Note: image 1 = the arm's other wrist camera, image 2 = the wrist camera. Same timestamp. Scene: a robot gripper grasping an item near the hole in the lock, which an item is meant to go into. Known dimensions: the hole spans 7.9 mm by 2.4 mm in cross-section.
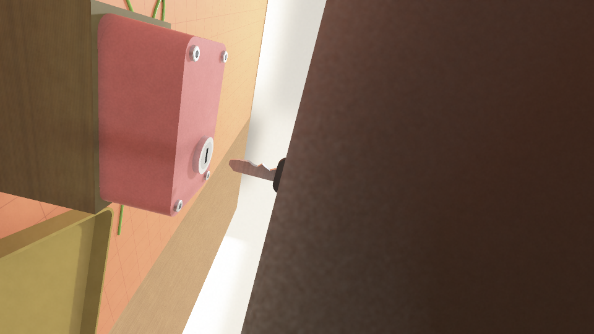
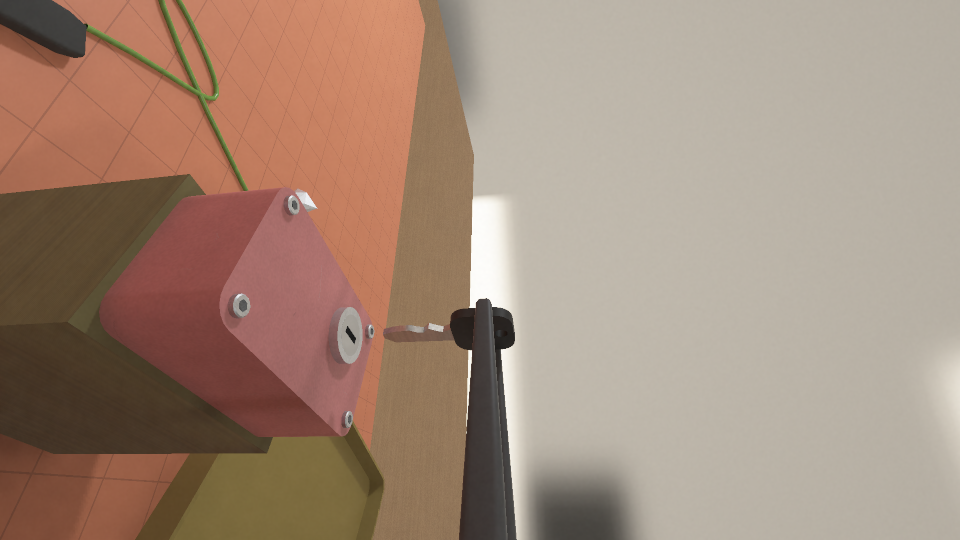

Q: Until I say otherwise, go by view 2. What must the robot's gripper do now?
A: It's lined up and straight, so slide it straight in.
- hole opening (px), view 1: [206, 155]
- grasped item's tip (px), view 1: [229, 161]
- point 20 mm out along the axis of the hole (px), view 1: [246, 165]
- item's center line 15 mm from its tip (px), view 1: [259, 169]
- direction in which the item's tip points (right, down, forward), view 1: [-0.97, -0.26, -0.05]
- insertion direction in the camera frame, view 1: [-0.97, -0.25, -0.05]
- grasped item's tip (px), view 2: [384, 333]
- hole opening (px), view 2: [350, 335]
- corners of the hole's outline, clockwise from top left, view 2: [347, 325], [356, 338], [354, 344], [345, 331]
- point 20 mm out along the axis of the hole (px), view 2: [409, 332]
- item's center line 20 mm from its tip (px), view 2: [444, 331]
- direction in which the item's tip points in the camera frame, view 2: [-0.99, 0.06, 0.13]
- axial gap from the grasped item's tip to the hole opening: 11.6 mm
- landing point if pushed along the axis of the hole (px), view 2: [350, 335]
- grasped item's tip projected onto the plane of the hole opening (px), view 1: [206, 155]
